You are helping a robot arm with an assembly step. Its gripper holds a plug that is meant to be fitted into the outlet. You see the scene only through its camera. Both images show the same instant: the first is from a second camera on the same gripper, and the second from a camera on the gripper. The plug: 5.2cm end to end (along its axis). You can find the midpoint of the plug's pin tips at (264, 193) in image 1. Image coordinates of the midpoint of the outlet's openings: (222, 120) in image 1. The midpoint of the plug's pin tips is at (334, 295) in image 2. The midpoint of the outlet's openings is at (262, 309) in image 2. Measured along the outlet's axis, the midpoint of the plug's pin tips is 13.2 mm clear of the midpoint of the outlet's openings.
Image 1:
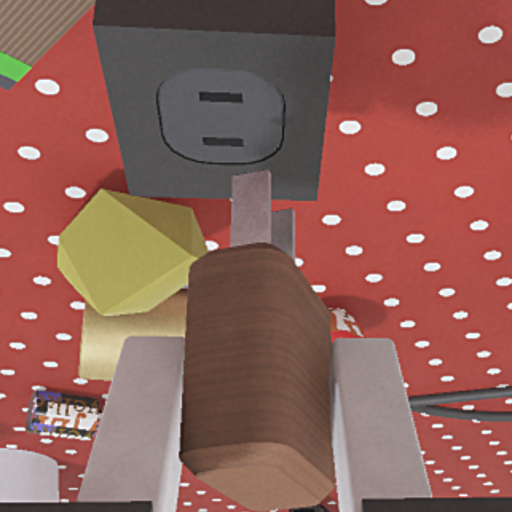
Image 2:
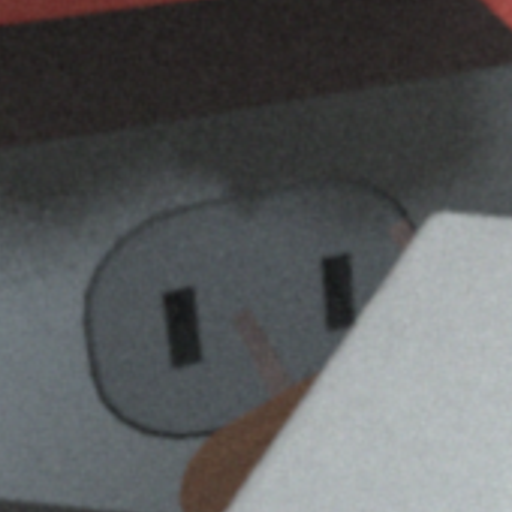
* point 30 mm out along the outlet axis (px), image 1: (215, 270)
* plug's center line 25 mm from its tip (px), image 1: (263, 324)
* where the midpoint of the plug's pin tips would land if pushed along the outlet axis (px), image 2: (288, 221)
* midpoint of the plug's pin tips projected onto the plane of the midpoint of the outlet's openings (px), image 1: (265, 131)
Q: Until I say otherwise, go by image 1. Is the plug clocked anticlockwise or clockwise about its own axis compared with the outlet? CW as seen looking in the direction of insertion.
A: anticlockwise
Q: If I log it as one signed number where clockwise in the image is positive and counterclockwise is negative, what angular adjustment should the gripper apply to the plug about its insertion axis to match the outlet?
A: 20°
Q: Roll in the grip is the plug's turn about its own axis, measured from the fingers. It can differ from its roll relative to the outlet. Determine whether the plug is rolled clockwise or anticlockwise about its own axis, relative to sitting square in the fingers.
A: anticlockwise
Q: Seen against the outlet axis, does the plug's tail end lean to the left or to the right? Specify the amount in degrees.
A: 0°
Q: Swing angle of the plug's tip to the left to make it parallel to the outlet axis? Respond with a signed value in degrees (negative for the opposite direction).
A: 0
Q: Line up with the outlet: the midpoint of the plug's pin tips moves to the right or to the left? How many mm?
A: left, 7.8 mm
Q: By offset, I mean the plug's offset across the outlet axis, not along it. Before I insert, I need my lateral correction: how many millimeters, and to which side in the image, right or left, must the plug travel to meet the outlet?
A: 7.8 mm, left
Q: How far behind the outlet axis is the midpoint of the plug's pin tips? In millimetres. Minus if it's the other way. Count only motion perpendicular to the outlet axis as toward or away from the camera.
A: 2.5
